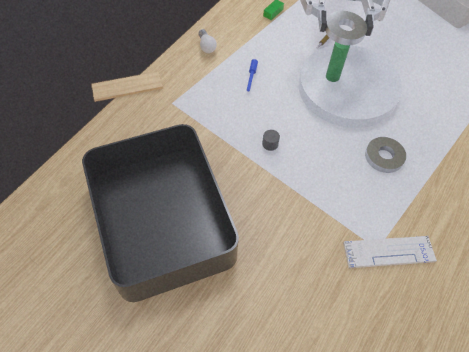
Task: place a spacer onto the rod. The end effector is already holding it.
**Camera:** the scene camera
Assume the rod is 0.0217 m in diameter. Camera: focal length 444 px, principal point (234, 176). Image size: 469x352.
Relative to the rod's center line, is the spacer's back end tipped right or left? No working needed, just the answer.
Right
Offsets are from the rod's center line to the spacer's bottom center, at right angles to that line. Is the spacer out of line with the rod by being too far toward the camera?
Yes
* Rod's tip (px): (342, 43)
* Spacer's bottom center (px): (344, 30)
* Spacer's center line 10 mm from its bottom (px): (347, 24)
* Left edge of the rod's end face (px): (335, 41)
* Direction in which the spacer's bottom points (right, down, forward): [-0.09, 0.50, 0.86]
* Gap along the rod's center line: 26.3 mm
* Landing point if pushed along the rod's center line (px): (340, 46)
